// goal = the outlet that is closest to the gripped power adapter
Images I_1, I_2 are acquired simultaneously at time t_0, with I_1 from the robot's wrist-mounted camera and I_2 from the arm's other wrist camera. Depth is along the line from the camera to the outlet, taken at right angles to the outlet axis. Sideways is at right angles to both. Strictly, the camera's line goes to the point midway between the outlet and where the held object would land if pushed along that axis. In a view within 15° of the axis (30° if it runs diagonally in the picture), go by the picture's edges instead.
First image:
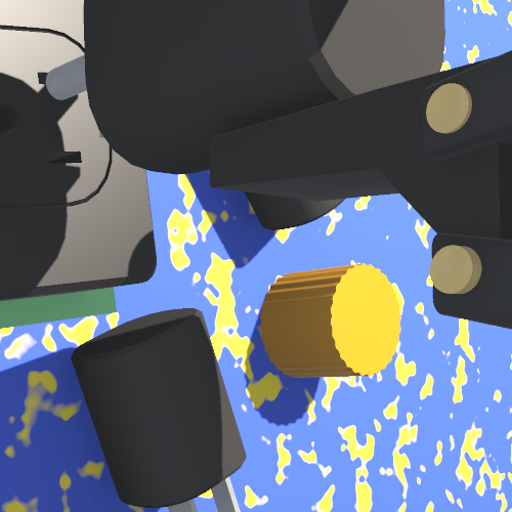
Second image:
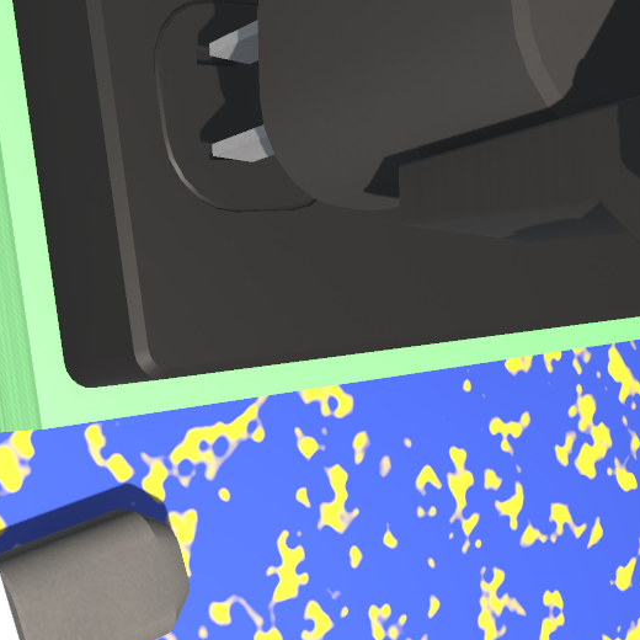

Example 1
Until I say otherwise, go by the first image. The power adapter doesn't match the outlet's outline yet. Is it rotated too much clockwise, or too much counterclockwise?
It's rotated too much clockwise.

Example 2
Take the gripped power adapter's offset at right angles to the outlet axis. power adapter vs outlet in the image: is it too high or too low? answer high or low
high

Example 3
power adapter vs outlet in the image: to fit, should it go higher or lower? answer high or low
low

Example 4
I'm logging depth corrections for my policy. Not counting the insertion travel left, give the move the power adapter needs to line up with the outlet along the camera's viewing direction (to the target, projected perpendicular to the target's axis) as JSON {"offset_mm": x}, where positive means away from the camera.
{"offset_mm": -6}
